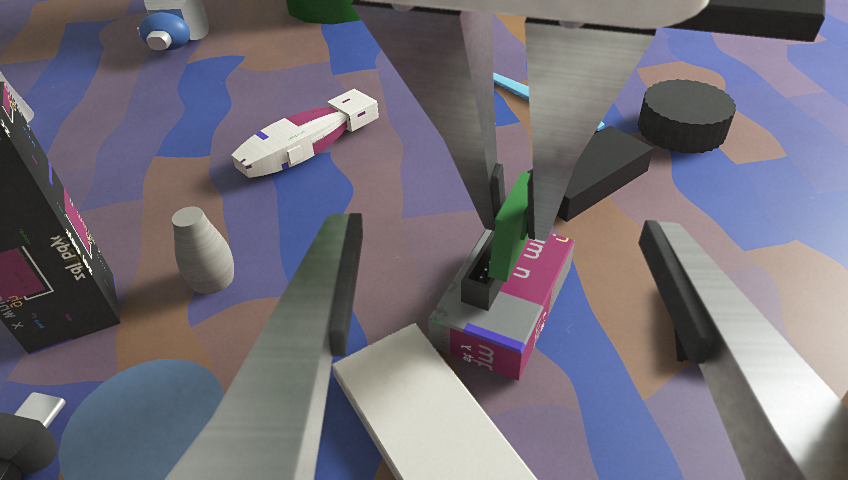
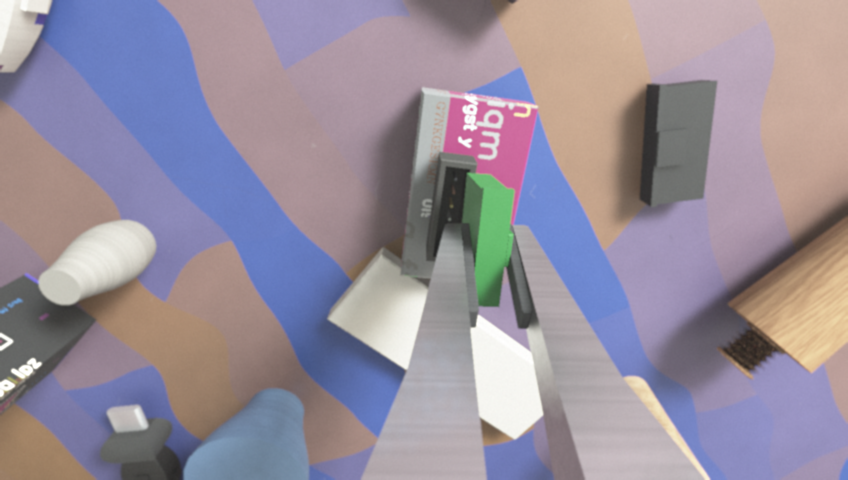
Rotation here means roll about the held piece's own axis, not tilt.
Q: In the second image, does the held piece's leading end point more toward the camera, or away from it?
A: Away
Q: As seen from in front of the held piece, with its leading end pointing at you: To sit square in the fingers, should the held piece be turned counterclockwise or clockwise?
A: Clockwise
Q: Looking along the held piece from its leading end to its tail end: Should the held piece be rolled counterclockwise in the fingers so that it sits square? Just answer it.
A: No
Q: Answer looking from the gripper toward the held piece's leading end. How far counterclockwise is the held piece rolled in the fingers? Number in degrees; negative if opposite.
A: -3
